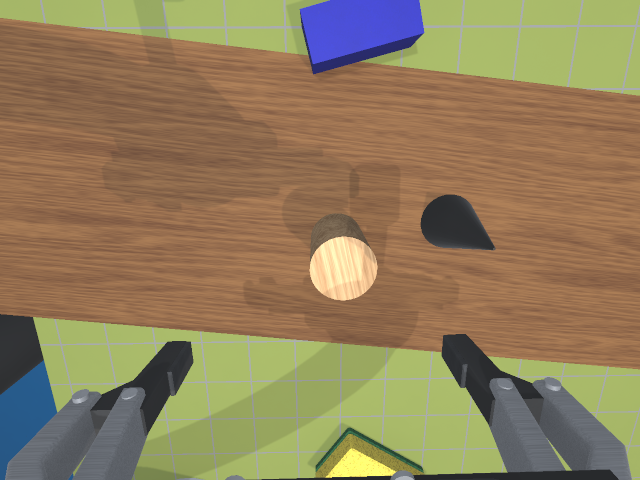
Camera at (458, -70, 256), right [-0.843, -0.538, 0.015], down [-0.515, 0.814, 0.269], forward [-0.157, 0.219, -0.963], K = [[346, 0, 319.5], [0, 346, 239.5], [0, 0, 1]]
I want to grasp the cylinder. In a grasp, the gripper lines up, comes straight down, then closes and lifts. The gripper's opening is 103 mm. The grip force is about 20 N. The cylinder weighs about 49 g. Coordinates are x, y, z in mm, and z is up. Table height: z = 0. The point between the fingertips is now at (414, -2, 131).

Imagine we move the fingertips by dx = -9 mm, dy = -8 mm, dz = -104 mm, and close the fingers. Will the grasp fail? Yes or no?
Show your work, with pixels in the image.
Open fingertips: (259, 262) and (406, 259)
Their height above the table: 26 mm
Way in: clear.
The fingers overlap it by 41 mm from their tips.
Width at the pads: 37 mm
Once gripped, the pads press on it about 15° from head-on.
Weight: about 49 g
Center of mass: (339, 251), 9 mm horizontally from the middle of where it's gripped
The pads can hold that.
Answer: No
